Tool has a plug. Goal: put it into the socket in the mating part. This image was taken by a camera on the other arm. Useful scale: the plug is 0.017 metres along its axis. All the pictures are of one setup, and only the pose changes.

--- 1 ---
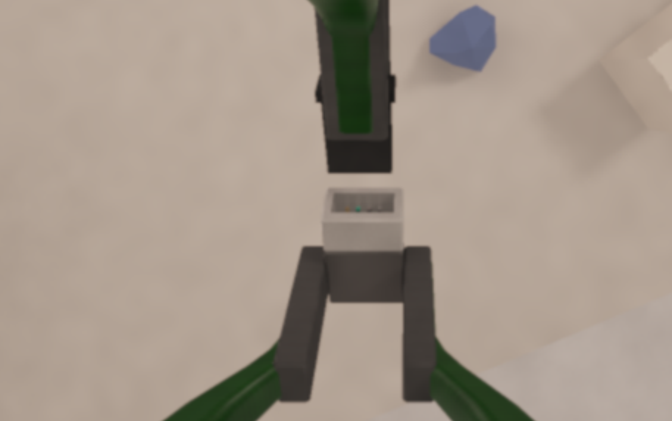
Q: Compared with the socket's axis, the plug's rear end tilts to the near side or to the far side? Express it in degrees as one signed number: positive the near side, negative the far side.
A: 0
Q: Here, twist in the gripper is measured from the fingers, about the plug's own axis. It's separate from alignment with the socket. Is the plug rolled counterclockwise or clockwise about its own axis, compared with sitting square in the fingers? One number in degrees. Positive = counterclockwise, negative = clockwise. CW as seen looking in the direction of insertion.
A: 0
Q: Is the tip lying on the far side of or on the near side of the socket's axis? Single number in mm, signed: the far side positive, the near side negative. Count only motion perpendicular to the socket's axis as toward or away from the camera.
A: 0
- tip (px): (361, 165)

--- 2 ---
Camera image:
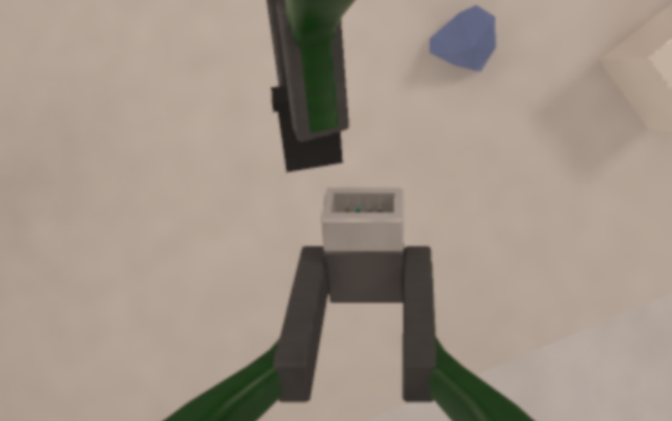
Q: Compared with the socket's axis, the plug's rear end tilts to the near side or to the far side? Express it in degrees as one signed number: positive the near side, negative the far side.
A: 2
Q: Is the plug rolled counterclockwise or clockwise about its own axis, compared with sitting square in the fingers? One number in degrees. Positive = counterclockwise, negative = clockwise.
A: -9
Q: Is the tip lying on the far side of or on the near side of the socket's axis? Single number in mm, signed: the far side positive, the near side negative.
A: 12
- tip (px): (314, 161)

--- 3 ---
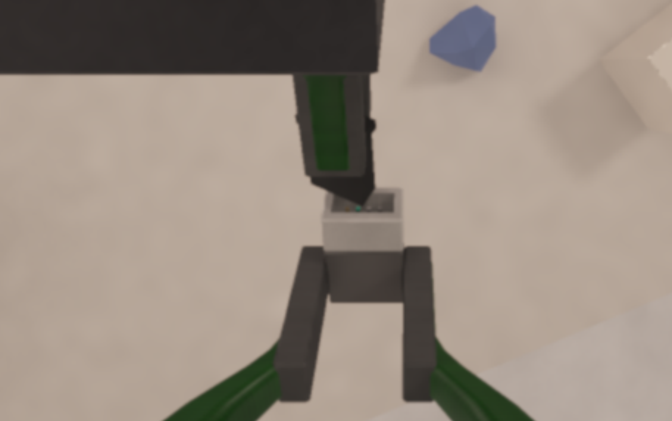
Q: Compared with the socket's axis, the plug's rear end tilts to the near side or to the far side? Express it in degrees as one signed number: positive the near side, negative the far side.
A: 6
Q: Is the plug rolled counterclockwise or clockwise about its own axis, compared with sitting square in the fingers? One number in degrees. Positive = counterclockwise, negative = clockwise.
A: -27
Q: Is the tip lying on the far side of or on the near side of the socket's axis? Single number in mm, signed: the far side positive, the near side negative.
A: 2
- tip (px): (343, 187)

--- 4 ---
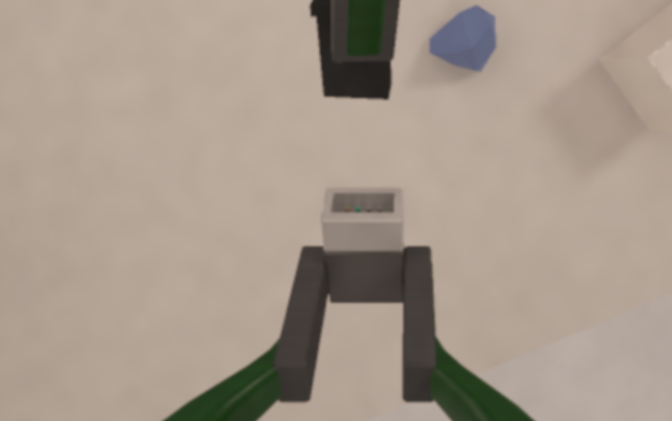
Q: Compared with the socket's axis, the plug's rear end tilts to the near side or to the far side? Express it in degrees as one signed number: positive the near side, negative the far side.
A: 0
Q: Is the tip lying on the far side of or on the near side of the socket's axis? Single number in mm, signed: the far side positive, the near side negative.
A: 4
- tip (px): (358, 91)

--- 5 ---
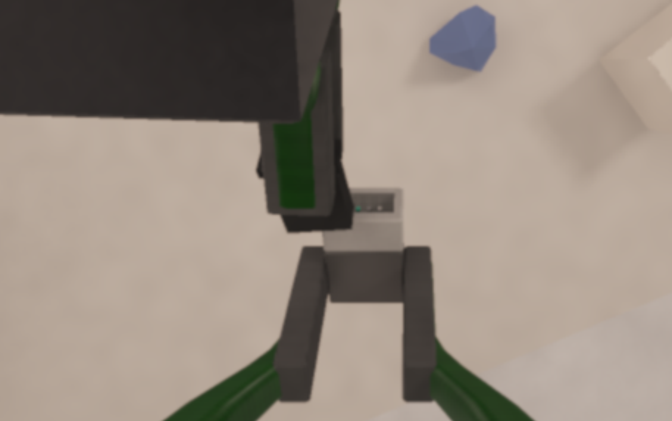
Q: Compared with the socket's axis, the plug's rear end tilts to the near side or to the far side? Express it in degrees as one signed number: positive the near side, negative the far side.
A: 7
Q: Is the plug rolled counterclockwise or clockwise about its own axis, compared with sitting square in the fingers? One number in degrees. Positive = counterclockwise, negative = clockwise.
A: -1
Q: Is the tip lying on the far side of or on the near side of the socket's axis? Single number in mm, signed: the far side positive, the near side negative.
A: -5
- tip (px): (321, 220)

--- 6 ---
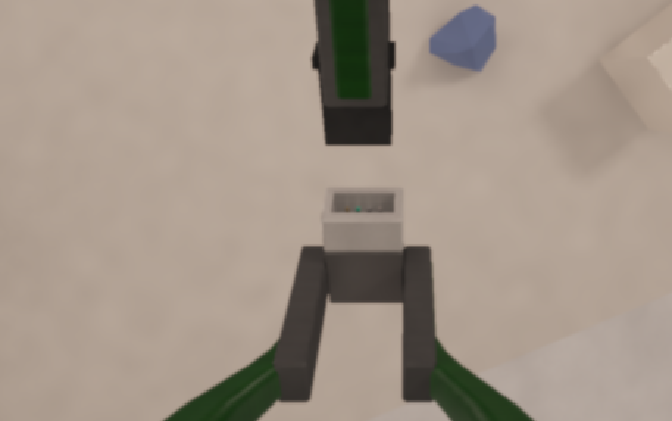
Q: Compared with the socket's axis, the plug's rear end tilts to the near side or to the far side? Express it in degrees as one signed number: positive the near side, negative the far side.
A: 0
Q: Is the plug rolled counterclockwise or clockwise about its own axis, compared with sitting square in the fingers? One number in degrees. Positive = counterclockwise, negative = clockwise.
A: 0
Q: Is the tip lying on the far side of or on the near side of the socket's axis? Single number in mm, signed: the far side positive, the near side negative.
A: 0
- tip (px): (359, 137)

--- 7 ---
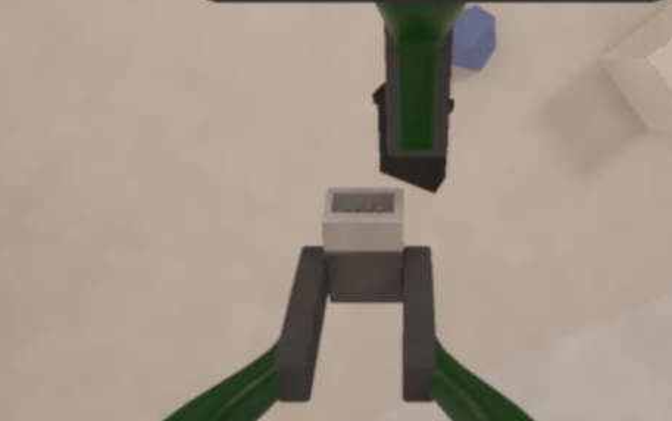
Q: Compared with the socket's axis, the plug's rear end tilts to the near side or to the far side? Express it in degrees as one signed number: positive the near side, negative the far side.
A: 0
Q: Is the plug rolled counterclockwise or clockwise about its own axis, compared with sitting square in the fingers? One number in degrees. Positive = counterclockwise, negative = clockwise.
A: -28
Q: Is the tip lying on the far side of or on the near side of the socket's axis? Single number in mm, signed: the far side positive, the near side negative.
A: 0
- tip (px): (412, 176)

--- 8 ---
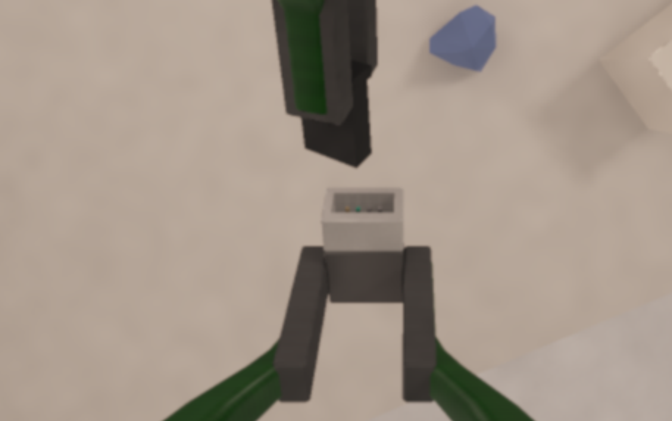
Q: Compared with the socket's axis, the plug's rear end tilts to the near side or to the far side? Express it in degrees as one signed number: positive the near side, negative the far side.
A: -4
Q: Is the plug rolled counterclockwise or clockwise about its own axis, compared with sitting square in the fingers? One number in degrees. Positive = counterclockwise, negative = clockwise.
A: -15
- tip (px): (338, 152)
